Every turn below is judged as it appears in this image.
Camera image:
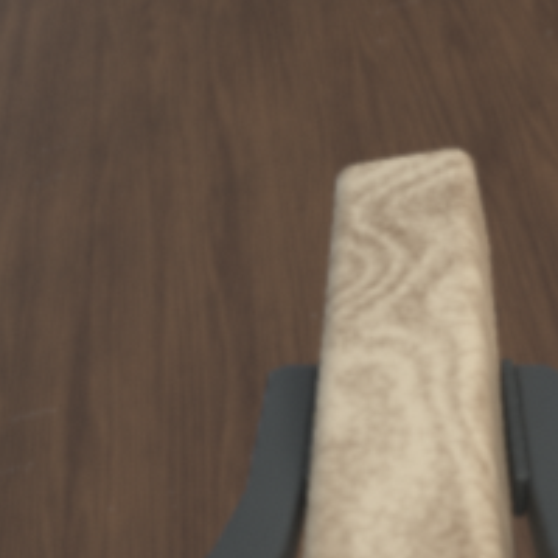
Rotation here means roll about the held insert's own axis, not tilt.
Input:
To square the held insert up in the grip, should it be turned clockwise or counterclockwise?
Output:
Clockwise
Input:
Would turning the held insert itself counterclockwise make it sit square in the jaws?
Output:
No
